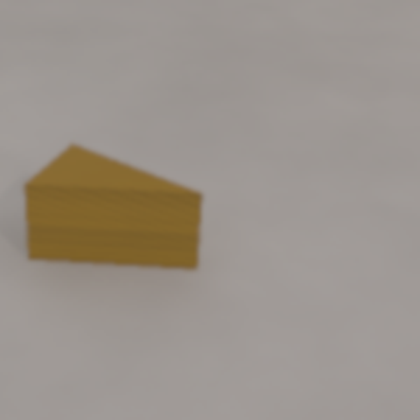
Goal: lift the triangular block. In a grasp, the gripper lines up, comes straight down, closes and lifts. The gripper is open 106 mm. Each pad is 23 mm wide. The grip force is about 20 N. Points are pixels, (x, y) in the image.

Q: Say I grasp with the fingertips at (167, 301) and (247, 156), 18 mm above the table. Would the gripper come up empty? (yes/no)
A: no
